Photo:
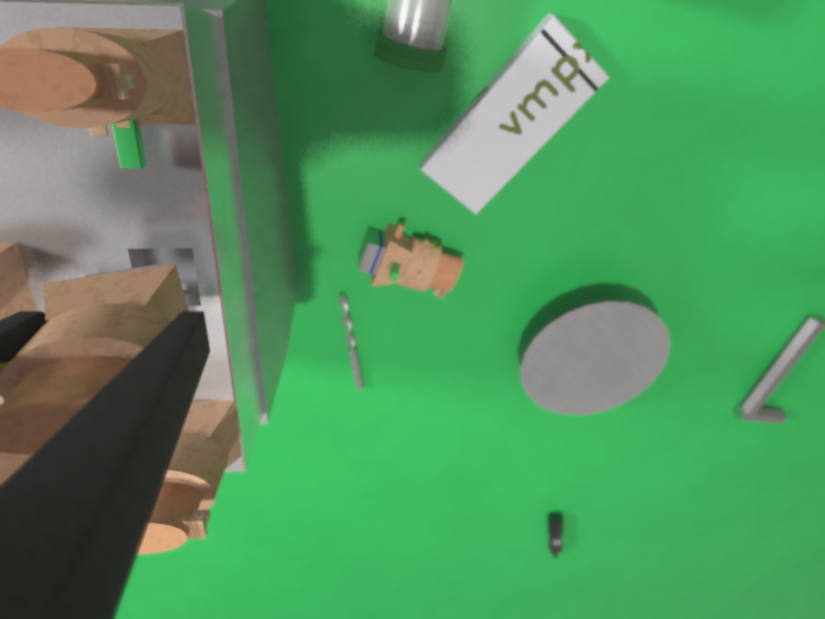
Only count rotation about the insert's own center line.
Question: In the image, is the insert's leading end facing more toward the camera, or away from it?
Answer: away
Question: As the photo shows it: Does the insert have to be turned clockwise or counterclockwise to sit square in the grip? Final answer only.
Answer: clockwise
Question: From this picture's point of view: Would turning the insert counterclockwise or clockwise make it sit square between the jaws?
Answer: clockwise
